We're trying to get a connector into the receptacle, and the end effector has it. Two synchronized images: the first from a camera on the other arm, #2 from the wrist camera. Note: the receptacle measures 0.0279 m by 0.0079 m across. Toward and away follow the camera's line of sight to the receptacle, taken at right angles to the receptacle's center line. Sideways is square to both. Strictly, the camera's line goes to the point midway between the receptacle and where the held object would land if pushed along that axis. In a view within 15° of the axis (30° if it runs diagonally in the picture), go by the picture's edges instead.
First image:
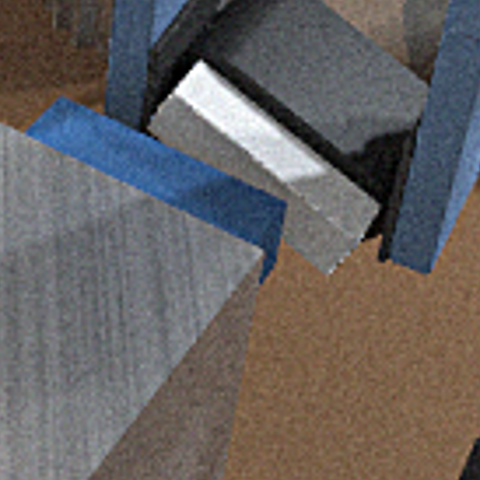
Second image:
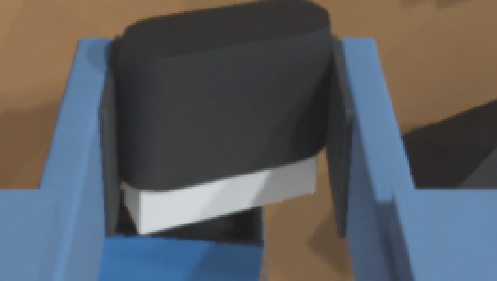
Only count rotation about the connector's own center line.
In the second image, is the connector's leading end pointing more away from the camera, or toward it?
away
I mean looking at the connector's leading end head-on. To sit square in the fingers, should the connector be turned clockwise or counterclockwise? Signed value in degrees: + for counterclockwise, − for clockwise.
22
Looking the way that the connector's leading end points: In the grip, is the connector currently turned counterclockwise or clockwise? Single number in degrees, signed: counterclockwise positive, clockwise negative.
22
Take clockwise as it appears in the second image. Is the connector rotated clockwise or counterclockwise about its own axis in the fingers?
counterclockwise
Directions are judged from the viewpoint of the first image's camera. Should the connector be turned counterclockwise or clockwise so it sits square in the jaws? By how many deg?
22° counterclockwise
